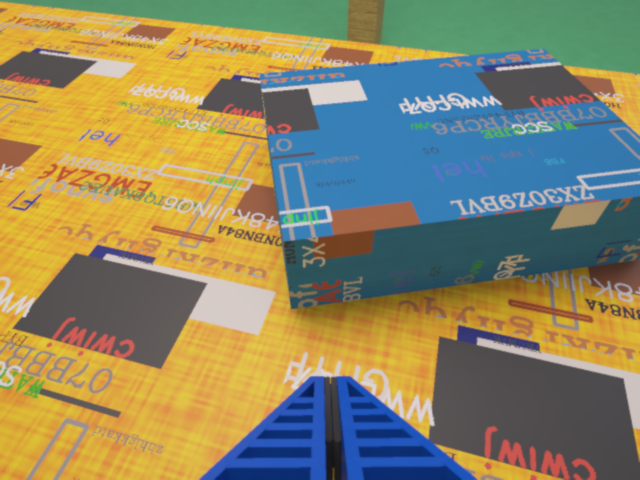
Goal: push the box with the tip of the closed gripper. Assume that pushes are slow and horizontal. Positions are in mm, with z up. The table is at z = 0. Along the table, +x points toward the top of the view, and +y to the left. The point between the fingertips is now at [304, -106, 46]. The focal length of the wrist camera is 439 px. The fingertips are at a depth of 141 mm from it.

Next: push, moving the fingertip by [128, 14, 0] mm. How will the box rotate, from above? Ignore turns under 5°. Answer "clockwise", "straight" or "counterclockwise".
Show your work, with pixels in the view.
The push goes from [330, 393] to [299, 150].
In the view, it goes mostly up.
The center of mass is at [435, 160]. Projected to the push's height, it's at [443, 129].
The push's line passes left of the center of mass.
Pushing up, left of the center of mass, turns it clockwise.
Answer: clockwise
